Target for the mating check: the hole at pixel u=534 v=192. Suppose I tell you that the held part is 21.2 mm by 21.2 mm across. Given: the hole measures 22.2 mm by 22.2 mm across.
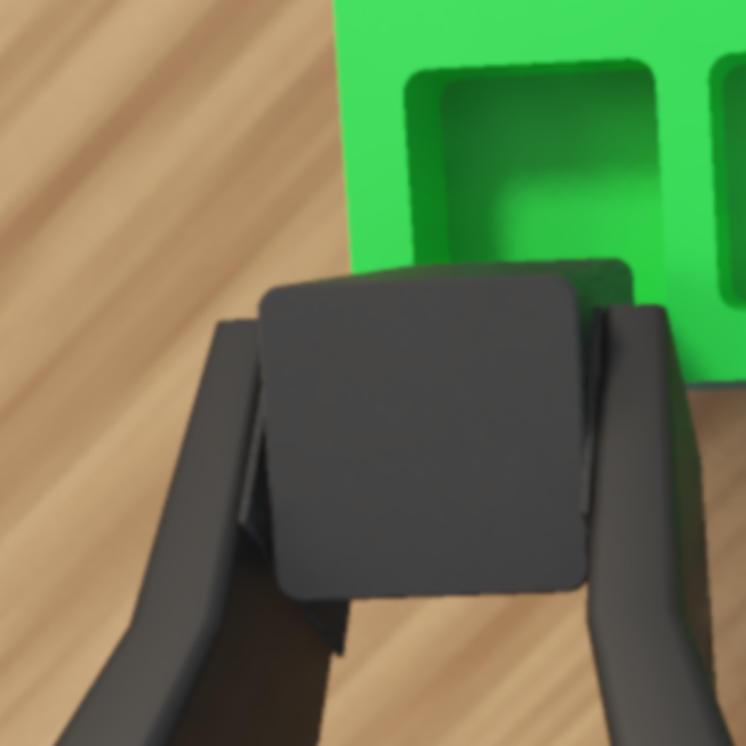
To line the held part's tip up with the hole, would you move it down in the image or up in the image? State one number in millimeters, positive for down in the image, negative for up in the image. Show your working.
Tip at (517, 383), hole at (534, 192)
Gap along the axis ≈ 1.6 mm
Pushed straight in, it lands at (520, 381)
Its miss has a component of 189.1 px down in the image
Scale that way ≈ 11.5 px/mm
Offset = 189.1 / 11.5 = 16.4 mm
So: -16.4
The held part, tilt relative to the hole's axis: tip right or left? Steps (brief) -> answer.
Tip at (517, 383)
30 mm back along its center line: (448, 425)
If it were straight, that would be at (429, 425)
The difference has a component of 18.6 px right
At about 13.99 px/mm, that's 18.6 / 13.99 = 1.3 mm
Its tail end leans asin(1.3 / 30) = 2° that way, so its tip points left
So: Left
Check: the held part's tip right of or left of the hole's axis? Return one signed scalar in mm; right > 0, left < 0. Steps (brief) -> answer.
Tip at (517, 383), hole at (534, 192)
Gap along the axis ≈ 1.6 mm
Pushed straight in, it lands at (520, 381)
Its miss has a component of 16.4 px left
Scale that way ≈ 11.35 px/mm
Offset = 16.4 / 11.35 = 1.4 mm
So: -1.4
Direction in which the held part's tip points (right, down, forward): [0.03, -0.11, 0.99]
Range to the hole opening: 16.0 cm
